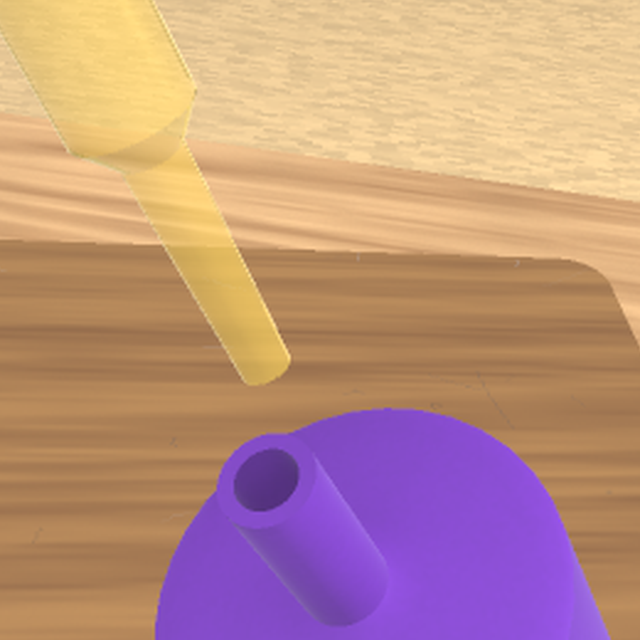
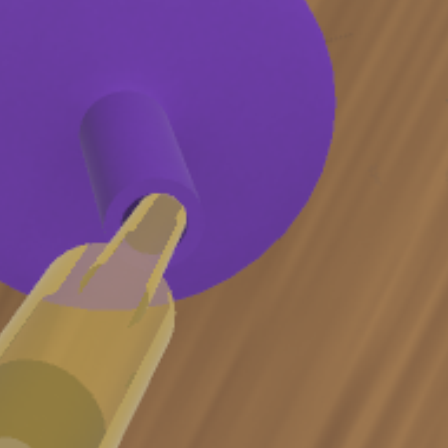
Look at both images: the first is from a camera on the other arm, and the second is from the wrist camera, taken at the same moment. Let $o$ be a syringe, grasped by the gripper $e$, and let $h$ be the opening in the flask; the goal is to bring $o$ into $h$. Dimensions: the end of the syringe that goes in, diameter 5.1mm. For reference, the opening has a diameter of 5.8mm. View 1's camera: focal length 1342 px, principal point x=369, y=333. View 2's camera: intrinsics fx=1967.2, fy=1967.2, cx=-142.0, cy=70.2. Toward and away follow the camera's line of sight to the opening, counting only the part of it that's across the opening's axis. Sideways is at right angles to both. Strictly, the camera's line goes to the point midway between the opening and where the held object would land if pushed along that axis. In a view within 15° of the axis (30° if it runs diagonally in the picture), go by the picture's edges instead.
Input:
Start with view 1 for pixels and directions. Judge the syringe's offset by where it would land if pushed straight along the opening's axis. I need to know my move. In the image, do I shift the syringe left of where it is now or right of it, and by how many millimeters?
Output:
Left of it, 5 mm

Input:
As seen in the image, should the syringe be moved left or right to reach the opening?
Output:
Left

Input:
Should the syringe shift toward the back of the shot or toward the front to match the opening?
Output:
Toward the front

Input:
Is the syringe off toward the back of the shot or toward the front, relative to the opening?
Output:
Toward the back

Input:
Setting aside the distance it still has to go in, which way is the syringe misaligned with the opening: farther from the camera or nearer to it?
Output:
Farther

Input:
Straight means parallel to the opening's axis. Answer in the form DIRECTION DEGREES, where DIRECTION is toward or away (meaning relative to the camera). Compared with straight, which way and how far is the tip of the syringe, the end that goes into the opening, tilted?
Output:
toward 19

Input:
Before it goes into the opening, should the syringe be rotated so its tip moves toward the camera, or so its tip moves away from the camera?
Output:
It should be rotated so its tip moves away from the camera.

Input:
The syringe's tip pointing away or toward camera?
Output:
toward
